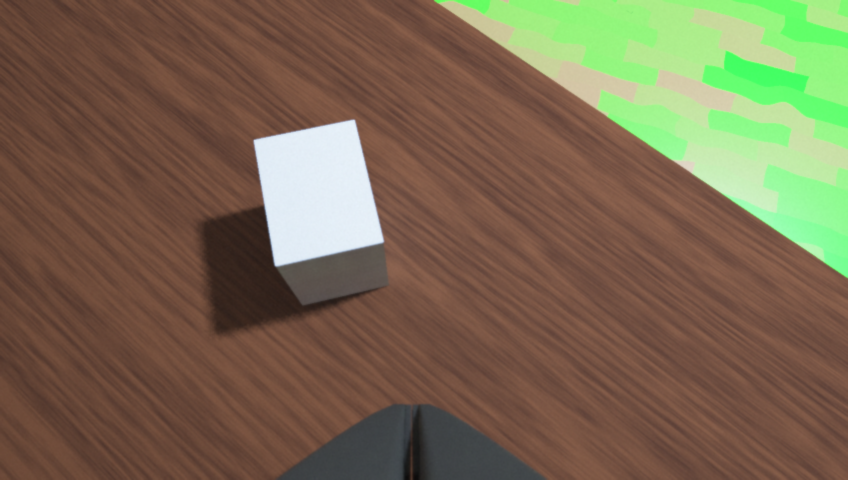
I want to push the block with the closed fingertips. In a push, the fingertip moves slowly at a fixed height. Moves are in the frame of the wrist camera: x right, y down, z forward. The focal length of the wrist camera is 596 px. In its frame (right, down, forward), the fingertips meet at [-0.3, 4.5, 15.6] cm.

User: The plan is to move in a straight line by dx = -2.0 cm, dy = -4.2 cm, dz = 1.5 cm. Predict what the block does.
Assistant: It slides along with almost no turn.
